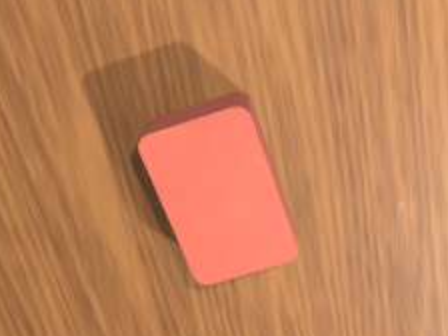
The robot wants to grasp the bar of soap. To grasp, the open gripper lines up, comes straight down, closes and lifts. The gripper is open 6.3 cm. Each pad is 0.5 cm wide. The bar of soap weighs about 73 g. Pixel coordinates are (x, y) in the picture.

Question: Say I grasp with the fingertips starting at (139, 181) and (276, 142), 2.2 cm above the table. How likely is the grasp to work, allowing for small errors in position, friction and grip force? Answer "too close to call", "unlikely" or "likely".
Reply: too close to call
